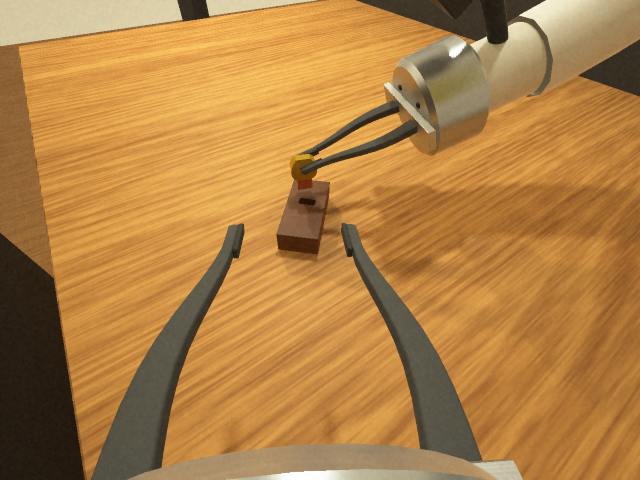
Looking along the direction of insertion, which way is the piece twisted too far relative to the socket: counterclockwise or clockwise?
counterclockwise

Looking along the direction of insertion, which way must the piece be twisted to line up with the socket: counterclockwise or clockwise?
clockwise

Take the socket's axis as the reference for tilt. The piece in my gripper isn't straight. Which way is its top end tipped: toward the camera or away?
Toward the camera.

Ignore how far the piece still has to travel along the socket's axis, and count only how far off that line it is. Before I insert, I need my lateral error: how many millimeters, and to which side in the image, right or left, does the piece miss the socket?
2.1 mm, left

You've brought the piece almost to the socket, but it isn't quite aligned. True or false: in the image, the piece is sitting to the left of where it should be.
True

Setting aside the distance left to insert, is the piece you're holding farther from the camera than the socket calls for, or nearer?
Farther

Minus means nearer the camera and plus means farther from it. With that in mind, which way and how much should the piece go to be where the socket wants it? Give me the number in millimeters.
-13.8 mm

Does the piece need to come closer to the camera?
Yes.
